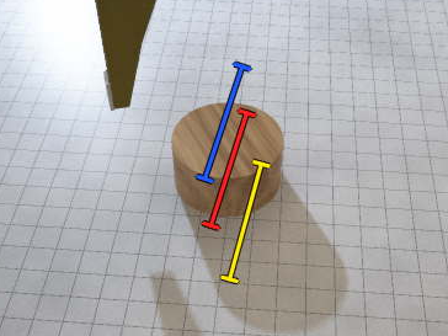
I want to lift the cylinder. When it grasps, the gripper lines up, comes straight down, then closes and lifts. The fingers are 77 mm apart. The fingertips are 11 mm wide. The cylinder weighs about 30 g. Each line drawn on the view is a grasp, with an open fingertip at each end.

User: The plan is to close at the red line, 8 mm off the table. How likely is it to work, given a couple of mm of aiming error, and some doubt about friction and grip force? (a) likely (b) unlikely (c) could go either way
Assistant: a
